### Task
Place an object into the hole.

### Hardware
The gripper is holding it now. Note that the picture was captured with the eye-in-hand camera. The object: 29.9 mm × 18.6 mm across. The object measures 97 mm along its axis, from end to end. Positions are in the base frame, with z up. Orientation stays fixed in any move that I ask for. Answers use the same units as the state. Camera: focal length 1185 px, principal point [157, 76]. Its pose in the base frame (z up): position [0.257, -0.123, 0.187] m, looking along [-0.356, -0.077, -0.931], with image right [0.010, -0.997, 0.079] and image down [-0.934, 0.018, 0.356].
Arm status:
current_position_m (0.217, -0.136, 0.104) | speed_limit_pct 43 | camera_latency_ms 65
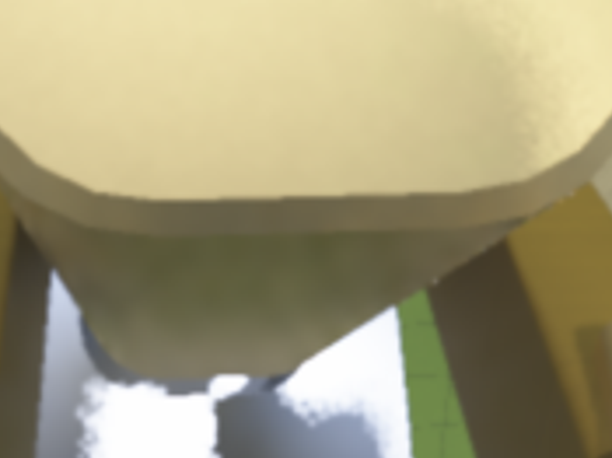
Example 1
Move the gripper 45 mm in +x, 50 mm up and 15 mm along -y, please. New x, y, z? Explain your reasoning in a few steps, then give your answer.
Now at (0.217, -0.136, 0.104)
Move by (0.045, -0.015, 0.050)
x: 0.217 + 0.045 = 0.262
y: -0.136 - 0.015 = -0.151
z: 0.104 + 0.050 = 0.154
So: (0.262, -0.151, 0.154)
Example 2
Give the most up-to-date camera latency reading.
65 ms
